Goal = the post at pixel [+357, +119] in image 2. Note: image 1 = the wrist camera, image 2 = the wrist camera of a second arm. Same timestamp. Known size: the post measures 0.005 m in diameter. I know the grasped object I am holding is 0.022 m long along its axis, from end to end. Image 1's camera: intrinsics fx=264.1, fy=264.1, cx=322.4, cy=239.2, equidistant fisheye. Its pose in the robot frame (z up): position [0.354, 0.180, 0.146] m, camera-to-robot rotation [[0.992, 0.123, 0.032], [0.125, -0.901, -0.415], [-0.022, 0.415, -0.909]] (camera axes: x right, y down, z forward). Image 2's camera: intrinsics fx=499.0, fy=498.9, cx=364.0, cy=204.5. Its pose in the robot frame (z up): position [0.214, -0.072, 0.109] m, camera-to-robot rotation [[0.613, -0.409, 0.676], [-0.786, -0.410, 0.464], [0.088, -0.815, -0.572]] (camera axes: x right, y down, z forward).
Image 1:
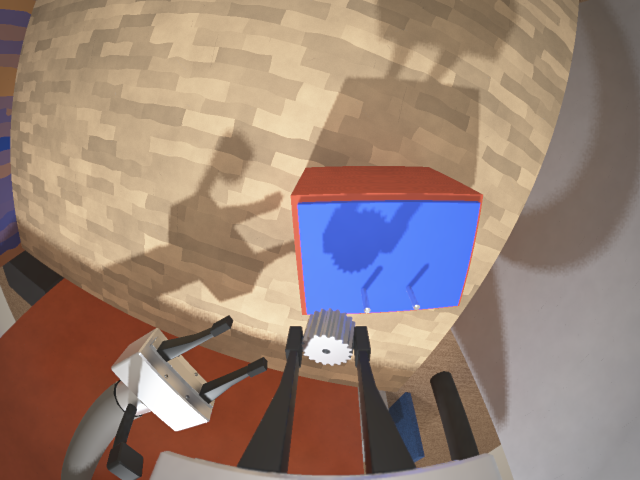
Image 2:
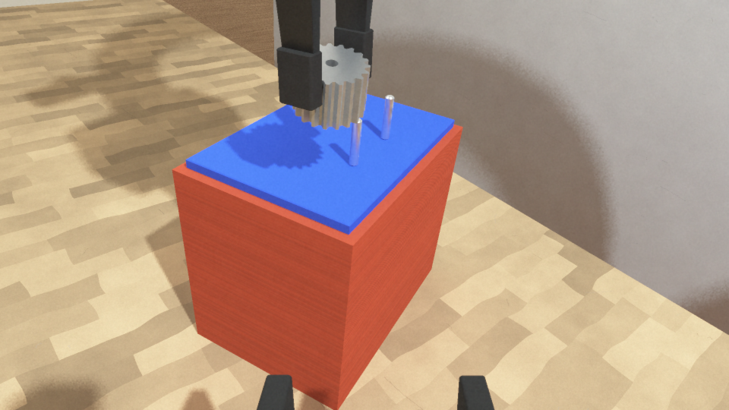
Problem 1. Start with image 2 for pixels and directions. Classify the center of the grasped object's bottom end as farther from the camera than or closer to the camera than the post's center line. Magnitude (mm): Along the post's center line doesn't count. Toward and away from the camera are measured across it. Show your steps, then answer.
Image 2: leading end at (328, 107), post at (357, 119)
Image 1: leading end at (331, 324), post at (367, 311)
Let g be the gap along the axis, d the offset away from image 2's camera, and s the offset to the right in image 2
s ≈ -13.7 mm
In image 2 it looks 3.9 mm out along the axis: 0.9 g + 0.43 d + 0.01 s = 3.9
In image 1 it looks -24.6 mm across the axis (right is positive): 0.95 d + 0.31 s = -24.6
Solving: g = 14.7 mm, d = -21.4 mm
Final answer: Closer, 21.4 mm

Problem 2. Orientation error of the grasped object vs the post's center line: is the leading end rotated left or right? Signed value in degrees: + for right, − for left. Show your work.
Leading end at (328, 107)
20 mm back along its center line: (331, 67)
If it were straight, that would be at (331, 63)
The difference has a component of 0.9 px right
At about 2.41 px/mm, that's 0.9 / 2.41 = 0.4 mm
Its back end leans asin(0.4 / 20) = 1° that way, so its leading end points left
Final answer: -1

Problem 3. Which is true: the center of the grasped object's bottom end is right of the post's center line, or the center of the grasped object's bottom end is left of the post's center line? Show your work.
Leading end at (328, 107), post at (357, 119)
Gap along the axis ≈ 14.6 mm
Pushed straight on, it lands at (327, 136)
Its miss has a component of 28.7 px left
Scale that way ≈ 2.1 px/mm
Offset = 28.7 / 2.1 = 13.7 mm
Final answer: Left

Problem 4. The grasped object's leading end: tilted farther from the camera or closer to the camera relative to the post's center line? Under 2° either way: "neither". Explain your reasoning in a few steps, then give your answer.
If it were straight, the grasped object would be seen about 66° from end-on
It's seen about 55° from end-on
Its back end leans 66 - 55 = 11° closer to the camera, so its leading end points farther from the camera
Final answer: Farther
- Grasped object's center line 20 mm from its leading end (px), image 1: (326, 348)
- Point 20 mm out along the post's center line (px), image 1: (370, 330)
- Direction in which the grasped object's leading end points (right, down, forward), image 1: [0.18, -0.51, 0.84]
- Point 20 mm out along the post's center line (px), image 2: (360, 80)
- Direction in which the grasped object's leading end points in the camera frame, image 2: [-0.10, 0.69, 0.72]
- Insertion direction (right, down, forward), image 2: [-0.09, 0.82, 0.57]
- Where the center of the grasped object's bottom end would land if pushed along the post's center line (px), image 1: (331, 310)

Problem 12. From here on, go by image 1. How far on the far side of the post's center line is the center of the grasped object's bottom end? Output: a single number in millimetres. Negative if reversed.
-4.0

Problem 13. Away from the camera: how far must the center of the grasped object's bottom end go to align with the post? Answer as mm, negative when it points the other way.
+4.0

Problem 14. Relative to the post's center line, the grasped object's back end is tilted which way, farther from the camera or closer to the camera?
Farther

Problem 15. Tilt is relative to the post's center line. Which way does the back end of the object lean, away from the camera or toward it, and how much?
Away from the camera, 6 degrees.
